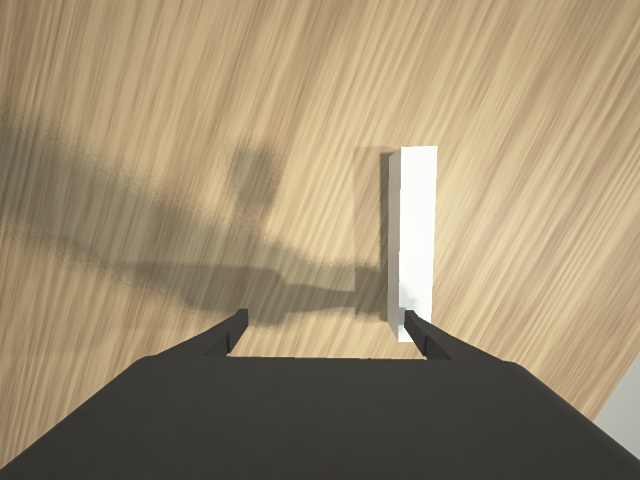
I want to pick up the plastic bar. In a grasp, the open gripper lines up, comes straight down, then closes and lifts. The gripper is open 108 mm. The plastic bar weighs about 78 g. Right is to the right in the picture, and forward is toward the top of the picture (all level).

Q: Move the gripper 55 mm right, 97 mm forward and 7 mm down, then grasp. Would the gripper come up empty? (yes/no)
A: no
